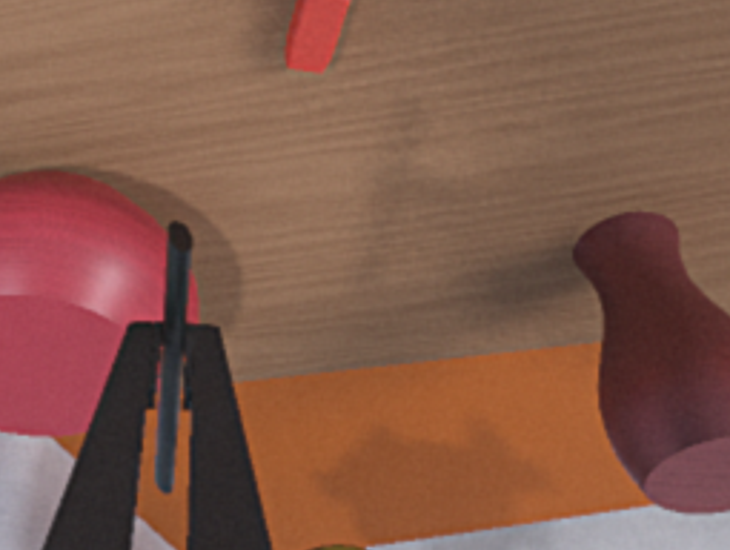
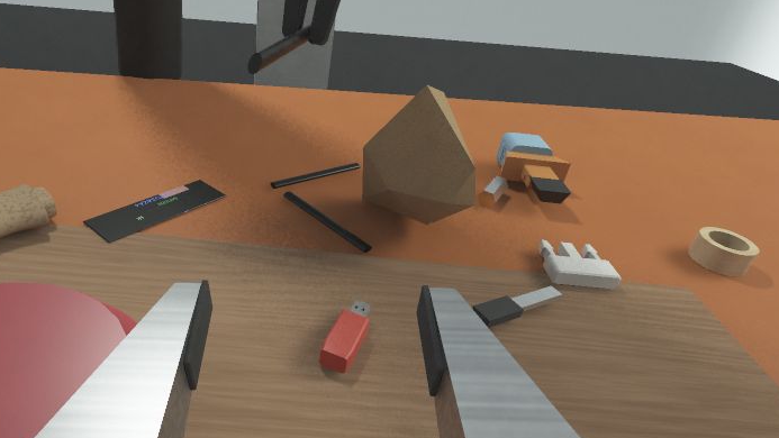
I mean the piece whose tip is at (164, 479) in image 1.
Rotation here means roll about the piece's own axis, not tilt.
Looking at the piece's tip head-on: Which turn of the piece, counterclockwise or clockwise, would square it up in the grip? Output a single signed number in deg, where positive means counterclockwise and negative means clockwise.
20
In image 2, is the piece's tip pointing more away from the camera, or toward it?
toward
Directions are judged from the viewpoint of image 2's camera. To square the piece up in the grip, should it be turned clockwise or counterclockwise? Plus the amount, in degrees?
20° counterclockwise
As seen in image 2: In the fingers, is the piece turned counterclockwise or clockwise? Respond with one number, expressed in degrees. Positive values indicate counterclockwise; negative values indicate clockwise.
-20
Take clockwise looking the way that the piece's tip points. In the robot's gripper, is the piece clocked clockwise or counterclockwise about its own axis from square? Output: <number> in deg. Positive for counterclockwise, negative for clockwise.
20
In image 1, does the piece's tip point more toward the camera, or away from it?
away
